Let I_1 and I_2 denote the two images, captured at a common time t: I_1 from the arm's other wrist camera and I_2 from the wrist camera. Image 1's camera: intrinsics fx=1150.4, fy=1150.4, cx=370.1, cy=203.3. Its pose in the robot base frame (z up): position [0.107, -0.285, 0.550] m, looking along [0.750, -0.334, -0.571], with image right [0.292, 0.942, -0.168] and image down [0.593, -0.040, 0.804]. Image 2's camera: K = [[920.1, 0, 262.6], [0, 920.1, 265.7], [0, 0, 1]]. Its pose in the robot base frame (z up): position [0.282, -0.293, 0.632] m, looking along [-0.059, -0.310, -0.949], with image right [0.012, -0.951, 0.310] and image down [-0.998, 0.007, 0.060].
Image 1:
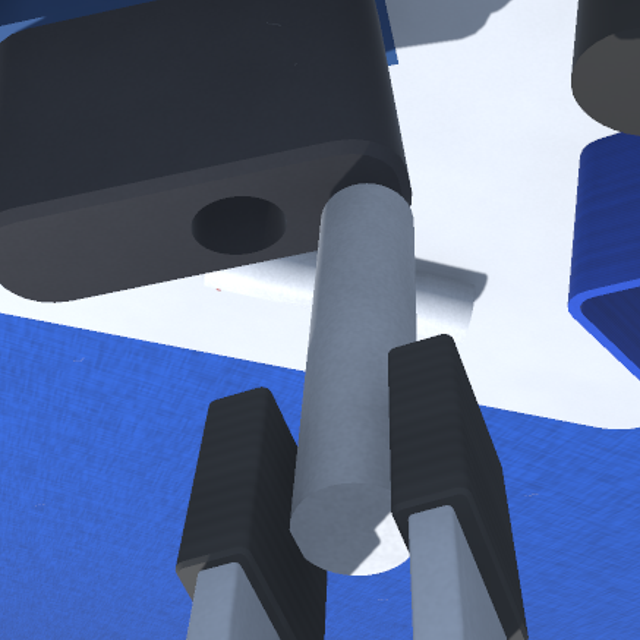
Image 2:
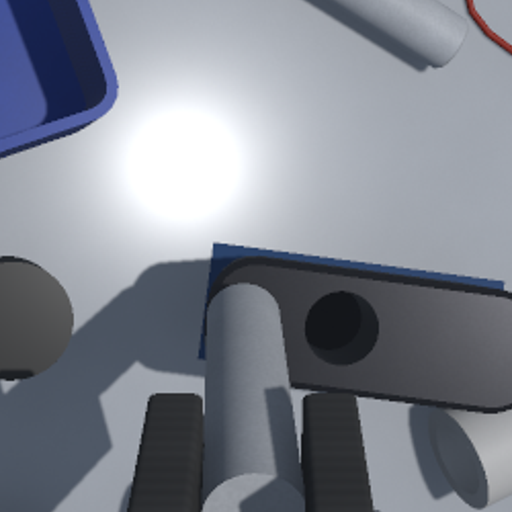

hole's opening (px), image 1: (239, 226)
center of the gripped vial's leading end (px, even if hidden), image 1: (367, 220)
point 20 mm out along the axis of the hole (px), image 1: (245, 321)
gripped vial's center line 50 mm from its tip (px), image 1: (359, 416)
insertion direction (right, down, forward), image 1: [-0.12, -0.78, 0.61]
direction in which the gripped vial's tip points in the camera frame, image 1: [0.02, -0.52, 0.85]
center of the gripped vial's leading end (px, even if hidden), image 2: (243, 314)
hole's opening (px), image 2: (341, 328)
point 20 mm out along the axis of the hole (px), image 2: (352, 337)
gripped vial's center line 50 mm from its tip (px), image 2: (250, 442)
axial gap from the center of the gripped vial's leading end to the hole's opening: 4.1 mm
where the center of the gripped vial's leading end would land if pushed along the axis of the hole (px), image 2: (243, 313)
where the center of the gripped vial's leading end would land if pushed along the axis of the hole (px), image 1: (364, 201)
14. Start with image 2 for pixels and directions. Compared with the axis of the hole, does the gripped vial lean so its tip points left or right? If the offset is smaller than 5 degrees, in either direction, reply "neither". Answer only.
neither
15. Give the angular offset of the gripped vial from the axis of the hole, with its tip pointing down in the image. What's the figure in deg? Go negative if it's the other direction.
-21.6
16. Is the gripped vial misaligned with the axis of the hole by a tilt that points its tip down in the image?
no
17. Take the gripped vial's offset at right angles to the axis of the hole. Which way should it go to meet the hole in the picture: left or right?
Right
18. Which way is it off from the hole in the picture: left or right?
Left
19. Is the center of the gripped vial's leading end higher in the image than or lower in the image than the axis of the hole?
higher
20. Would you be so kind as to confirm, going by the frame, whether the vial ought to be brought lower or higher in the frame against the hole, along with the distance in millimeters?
Lower, 3.4 mm
